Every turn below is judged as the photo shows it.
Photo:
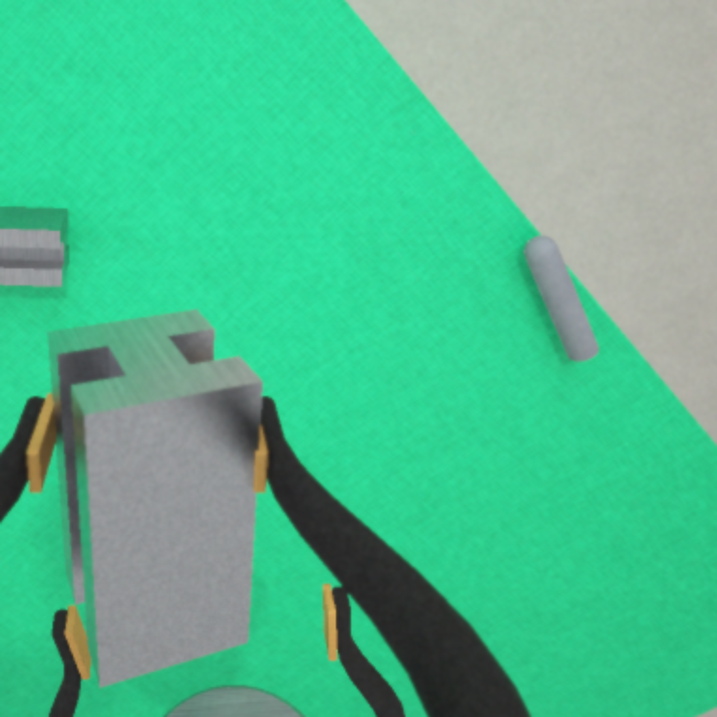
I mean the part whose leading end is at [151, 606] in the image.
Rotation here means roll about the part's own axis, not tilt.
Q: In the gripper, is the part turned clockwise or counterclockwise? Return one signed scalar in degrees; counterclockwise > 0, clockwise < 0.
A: +20

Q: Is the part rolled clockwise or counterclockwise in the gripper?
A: counterclockwise
